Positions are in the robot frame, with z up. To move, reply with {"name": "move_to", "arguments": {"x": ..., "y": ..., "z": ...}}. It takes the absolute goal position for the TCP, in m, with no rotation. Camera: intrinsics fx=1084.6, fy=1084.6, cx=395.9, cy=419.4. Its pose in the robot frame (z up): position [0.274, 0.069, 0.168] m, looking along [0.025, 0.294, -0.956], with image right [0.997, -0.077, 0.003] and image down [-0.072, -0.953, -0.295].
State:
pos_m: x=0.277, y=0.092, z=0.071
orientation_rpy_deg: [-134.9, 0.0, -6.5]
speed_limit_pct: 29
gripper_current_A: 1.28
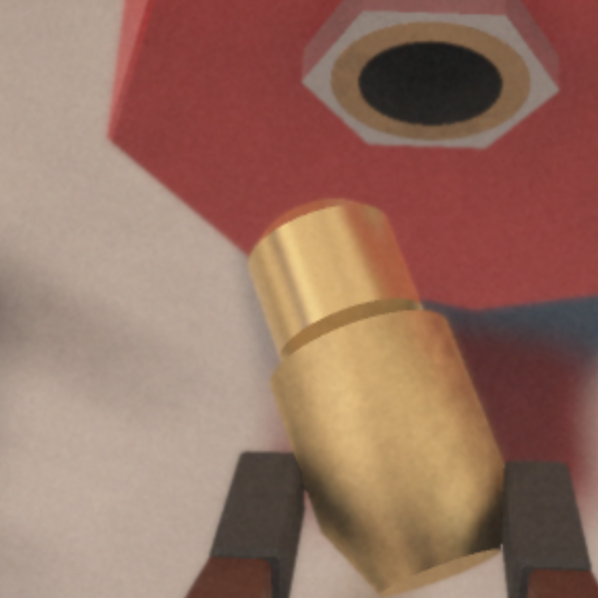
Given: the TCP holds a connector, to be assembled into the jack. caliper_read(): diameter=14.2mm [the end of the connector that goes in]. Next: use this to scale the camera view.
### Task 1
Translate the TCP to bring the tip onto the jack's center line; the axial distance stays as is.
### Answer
{"name": "move_to", "arguments": {"x": 0.288, "y": 0.091, "z": 0.071}}
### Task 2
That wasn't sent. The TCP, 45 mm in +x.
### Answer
{"name": "move_to", "arguments": {"x": 0.322, "y": 0.092, "z": 0.071}}
